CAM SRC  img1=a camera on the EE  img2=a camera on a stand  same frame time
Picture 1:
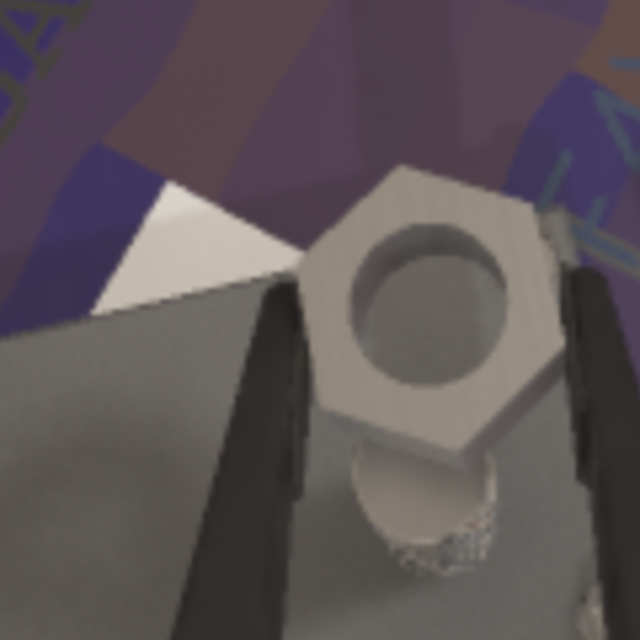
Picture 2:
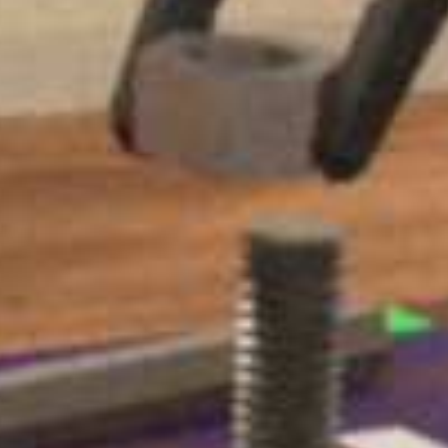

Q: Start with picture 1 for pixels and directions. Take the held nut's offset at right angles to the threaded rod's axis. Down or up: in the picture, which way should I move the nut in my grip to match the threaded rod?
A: down
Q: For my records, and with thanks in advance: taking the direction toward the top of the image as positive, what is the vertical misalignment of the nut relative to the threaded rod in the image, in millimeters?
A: +9.4 mm
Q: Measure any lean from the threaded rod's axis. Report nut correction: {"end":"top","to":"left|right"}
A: {"end":"top","to":"right"}
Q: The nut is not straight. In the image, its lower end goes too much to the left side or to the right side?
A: right
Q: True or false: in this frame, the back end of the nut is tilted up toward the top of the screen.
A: True
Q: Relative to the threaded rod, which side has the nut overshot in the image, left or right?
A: Right
